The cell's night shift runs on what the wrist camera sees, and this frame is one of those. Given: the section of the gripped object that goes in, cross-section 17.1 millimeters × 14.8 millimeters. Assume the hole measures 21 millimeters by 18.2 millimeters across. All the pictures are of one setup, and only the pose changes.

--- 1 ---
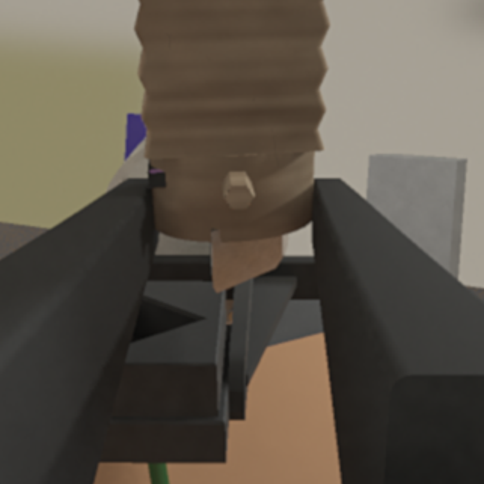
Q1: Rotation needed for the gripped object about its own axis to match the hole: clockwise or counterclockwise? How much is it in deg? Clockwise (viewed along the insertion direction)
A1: clockwise, 6.8°

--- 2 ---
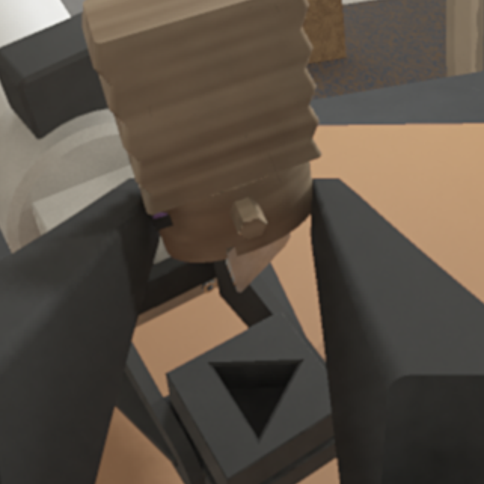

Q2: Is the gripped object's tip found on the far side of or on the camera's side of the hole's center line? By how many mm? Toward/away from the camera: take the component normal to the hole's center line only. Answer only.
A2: far side, 11.6 mm

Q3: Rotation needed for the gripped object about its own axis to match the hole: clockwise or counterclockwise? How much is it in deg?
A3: counterclockwise, 12.9°
